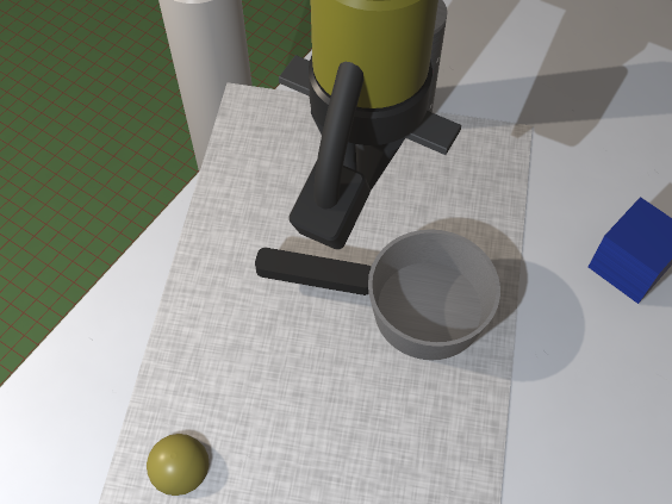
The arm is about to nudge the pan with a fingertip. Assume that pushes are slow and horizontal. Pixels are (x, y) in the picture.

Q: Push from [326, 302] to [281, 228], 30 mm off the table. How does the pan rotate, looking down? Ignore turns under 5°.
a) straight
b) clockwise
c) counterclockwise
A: b
